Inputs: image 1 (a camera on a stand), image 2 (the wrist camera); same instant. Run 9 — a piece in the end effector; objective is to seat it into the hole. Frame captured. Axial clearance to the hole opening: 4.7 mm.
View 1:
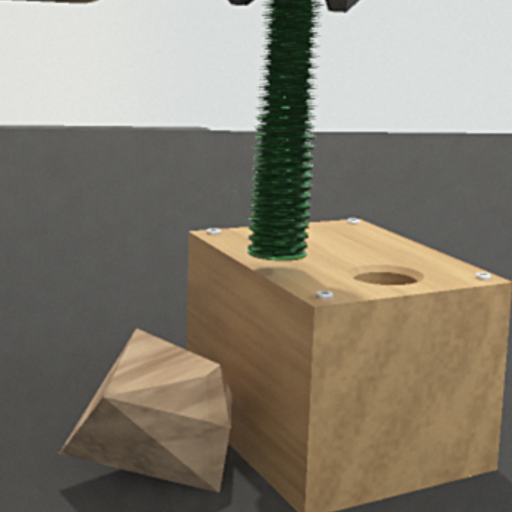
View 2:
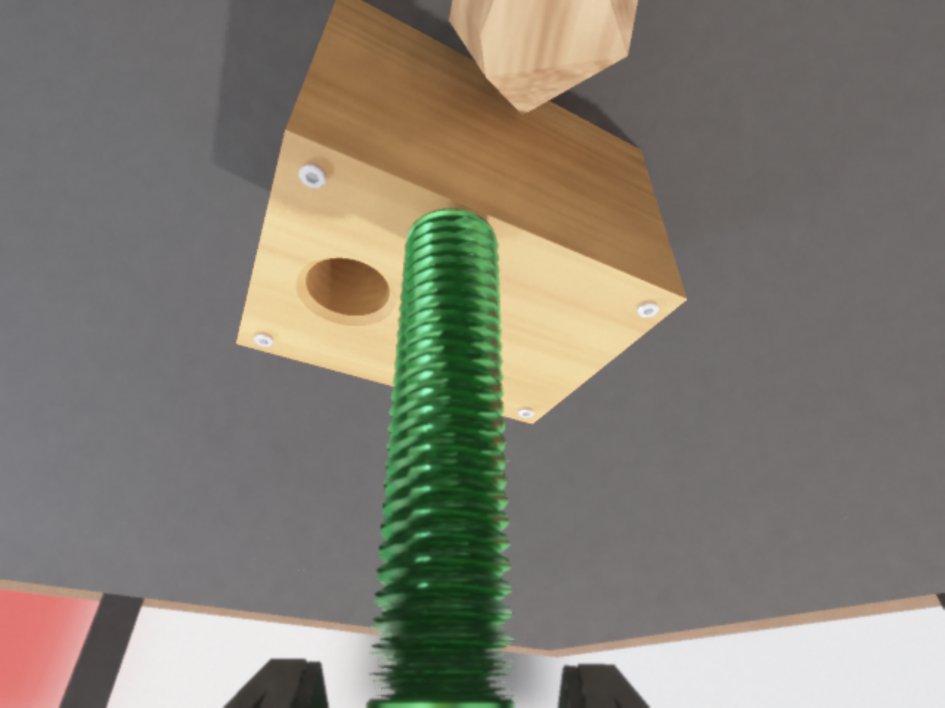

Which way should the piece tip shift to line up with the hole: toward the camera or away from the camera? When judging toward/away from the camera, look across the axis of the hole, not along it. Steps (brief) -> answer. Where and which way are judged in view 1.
View 1: tip at x=277, y=255, hole at x=385, y=274
View 2: tip at x=451, y=242, hole at x=347, y=294
Let g be the gap along the axis, d the offset away from view 1's camera, and s the offset to the right in view 1
s ≈ -28.5 mm
In view 1 it looks 3.4 mm out along the axis: 0.96 g + 0.26 d + 0.01 s = 3.4
In view 2 it looks 15.3 mm across the axis (right is positive): 0.79 d - 0.61 s = 15.3
Solving: g = 4.6 mm, d = -2.6 mm
Answer: away
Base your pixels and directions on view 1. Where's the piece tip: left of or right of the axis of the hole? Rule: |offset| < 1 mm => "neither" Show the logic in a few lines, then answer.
Tip at x=277, y=255, hole at x=385, y=274
Gap along the axis ≈ 4.7 mm
Pushed straight in, it lands at x=276, y=272
Its miss has a component of 109.4 px left
Scale that way ≈ 3.84 px/mm
Offset = 109.4 / 3.84 = 28.5 mm
Answer: left
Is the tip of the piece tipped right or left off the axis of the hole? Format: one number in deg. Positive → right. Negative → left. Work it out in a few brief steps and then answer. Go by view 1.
Tip at x=277, y=255
50 mm back along its center line: x=289, y=60
If it were straight, that would be at x=284, y=60
The difference has a component of 4.0 px right
At about 4.02 px/mm, that's 4.0 / 4.02 = 1.0 mm
Its tail end leans asin(1.0 / 50) = 1° that way, so its tip points left
Answer: -1
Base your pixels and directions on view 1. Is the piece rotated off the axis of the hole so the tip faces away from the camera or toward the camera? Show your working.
If it were straight, the piece would be seen about 76° from end-on
It's seen about 79° from end-on
Its tail end leans 79 - 76 = 3° away from the camera, so its tip points toward the camera
Answer: toward
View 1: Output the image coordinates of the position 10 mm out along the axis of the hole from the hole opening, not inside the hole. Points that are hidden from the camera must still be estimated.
x=388, y=237
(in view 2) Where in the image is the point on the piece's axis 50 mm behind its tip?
x=444, y=541
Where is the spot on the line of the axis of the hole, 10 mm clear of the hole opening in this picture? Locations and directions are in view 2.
x=339, y=332
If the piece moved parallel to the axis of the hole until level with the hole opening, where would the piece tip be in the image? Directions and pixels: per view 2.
x=452, y=224
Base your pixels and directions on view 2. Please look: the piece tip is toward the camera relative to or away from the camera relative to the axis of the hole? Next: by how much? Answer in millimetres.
toward, 22.3 mm
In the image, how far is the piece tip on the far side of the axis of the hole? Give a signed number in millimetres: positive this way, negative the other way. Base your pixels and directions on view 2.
-22.3
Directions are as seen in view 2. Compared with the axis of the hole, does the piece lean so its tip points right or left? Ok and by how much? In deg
left, 1°
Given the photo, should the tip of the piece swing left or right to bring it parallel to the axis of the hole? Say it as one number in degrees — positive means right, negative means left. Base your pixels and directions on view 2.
1
